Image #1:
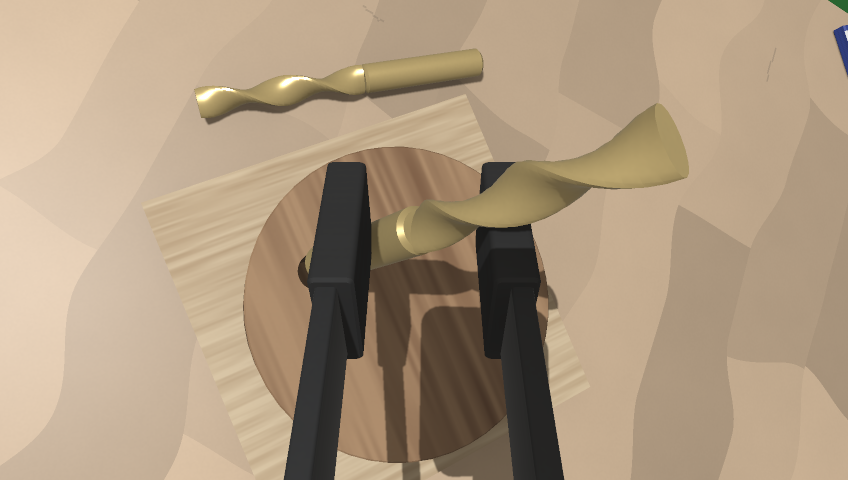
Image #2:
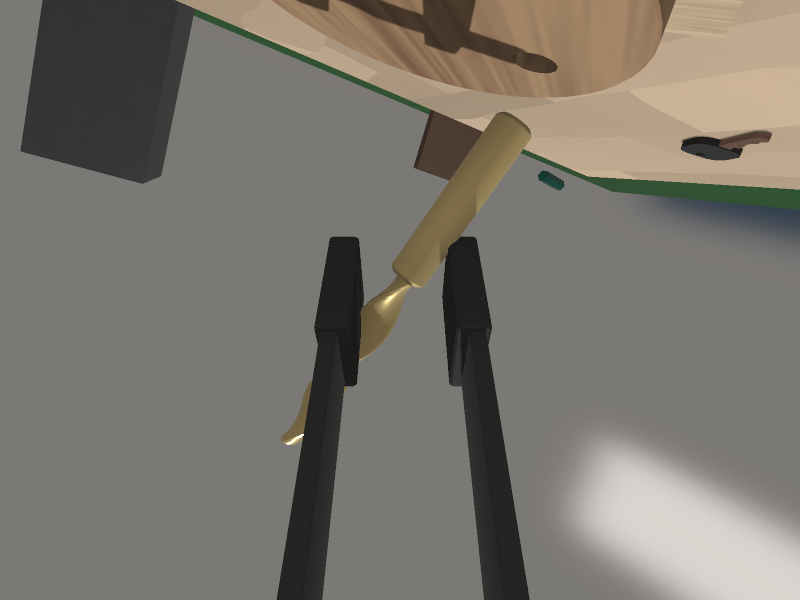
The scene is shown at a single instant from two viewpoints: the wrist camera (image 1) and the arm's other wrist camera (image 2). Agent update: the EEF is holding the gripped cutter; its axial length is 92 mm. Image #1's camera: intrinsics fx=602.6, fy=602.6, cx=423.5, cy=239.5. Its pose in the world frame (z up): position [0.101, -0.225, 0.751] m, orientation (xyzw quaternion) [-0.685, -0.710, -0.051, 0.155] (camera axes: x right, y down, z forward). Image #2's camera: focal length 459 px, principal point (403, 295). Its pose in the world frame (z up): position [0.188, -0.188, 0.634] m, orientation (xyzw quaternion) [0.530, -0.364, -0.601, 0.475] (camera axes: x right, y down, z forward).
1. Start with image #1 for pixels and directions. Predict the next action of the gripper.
Tilt the gripped cutter's tail end 18 degrees left and 4 degrees toward the bottom of the picture, pivoting on its leading end. Shift the gripped cutter 0.5 mm toward the bottom of the picture. Then slide it straight in.
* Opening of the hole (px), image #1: (317, 271)
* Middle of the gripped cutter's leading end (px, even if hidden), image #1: (321, 264)
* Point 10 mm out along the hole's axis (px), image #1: (322, 267)
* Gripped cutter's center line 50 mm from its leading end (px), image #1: (449, 218)
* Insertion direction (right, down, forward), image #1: [-0.29, 0.14, 0.95]
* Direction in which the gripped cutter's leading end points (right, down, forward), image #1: [-0.57, 0.18, 0.80]
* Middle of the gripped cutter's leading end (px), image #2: (516, 122)
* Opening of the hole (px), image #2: (534, 63)
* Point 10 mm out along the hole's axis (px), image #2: (518, 112)
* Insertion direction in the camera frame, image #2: [0.29, -0.94, -0.17]
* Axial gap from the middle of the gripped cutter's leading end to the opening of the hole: 11.9 mm
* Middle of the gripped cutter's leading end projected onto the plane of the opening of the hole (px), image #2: (535, 64)
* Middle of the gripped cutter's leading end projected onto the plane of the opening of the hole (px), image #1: (315, 268)

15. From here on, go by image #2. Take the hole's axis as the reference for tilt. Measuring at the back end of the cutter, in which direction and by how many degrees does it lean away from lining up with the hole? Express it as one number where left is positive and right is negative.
+18°

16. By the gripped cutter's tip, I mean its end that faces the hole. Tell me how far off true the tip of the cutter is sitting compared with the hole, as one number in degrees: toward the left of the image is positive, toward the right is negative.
-18°
